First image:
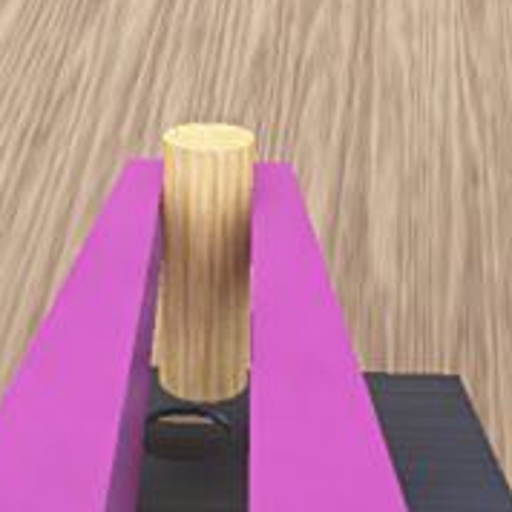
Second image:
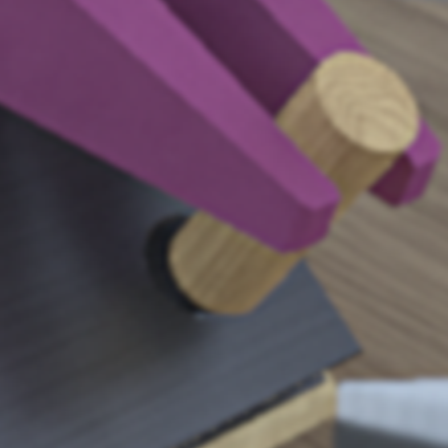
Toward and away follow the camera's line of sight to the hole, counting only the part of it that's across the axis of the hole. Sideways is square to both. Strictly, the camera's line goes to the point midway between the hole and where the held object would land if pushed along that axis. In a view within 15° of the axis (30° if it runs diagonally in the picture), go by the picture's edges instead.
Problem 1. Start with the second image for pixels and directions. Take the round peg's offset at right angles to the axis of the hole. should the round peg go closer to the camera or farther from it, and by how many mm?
farther from the camera, 4 mm
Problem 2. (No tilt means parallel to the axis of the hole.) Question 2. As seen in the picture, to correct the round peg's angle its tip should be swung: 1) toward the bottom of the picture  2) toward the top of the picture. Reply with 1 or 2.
2
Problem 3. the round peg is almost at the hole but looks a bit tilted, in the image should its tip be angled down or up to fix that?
its tip should be angled up.
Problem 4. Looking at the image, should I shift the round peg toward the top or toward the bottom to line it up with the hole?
Shift it toward the top of the image.
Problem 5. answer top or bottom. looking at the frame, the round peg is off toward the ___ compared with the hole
bottom
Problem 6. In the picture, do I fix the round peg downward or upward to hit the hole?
Fix it upward in the picture.
